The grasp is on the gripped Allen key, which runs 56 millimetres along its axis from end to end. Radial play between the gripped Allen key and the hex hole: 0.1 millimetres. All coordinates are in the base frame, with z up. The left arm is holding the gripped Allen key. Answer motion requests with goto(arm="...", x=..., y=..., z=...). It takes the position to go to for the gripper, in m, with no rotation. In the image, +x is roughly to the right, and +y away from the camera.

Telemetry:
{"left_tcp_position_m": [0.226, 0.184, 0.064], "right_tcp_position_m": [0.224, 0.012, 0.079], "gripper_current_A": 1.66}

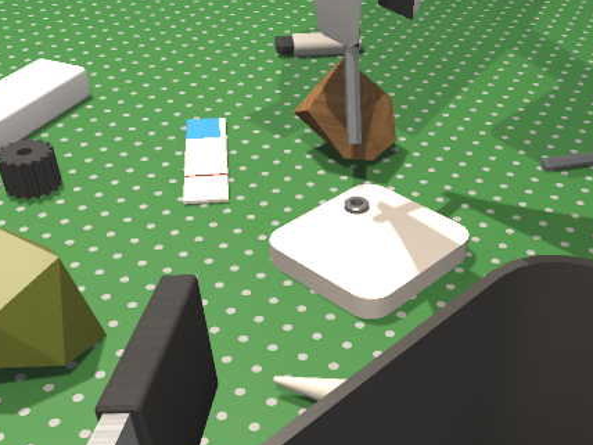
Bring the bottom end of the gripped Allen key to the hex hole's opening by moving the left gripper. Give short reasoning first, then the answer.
Now at [0.226, 0.184, 0.064]
Move by [0.001, 0.000, -0.023]
x: 0.226 + 0.001 = 0.227
y: 0.184 + 0.000 = 0.184
z: 0.064 - 0.023 = 0.041
Answer: goto(arm="left", x=0.227, y=0.184, z=0.041)
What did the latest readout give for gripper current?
1.66 A
